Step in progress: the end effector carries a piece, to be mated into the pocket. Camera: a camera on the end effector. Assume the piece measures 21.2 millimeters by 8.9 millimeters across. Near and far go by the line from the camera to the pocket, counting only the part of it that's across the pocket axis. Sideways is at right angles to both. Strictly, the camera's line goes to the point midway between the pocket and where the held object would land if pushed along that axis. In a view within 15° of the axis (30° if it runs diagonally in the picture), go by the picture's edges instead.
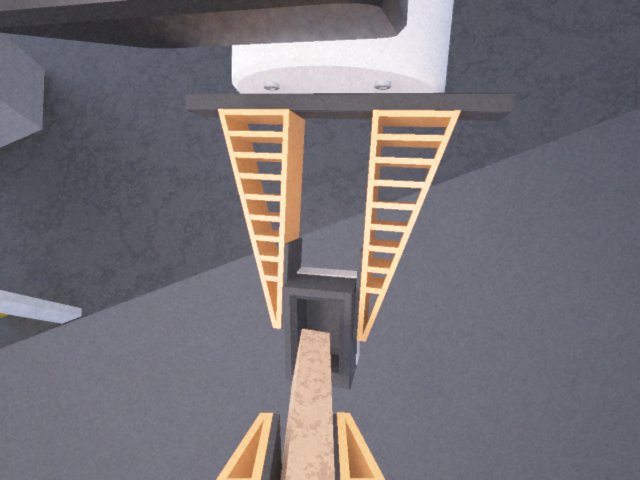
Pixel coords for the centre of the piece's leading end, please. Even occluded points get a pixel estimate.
(310, 357)
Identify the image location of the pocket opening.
(316, 339)
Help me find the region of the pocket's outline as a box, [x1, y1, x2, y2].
[295, 300, 338, 377]
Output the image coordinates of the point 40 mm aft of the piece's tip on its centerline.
(304, 459)
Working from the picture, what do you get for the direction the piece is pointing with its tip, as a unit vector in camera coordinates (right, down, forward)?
[0.01, -0.26, 0.97]
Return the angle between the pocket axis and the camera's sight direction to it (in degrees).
33°
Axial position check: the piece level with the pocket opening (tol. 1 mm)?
No
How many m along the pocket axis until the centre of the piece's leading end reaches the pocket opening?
0.0070 m
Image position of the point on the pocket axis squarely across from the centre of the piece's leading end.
(311, 349)
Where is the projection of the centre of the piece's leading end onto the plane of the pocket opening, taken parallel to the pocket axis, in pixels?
(315, 347)
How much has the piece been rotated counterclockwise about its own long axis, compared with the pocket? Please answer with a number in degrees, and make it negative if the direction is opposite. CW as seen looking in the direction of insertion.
-10
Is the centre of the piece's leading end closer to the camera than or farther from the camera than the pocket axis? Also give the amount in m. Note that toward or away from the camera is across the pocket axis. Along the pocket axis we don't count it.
Farther, 0.0029 m
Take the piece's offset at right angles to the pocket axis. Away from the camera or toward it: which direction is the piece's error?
Away from the camera.
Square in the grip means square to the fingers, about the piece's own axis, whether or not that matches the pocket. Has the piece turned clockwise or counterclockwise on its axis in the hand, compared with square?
Clockwise
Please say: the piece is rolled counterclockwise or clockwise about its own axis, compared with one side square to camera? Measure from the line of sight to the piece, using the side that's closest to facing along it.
Clockwise
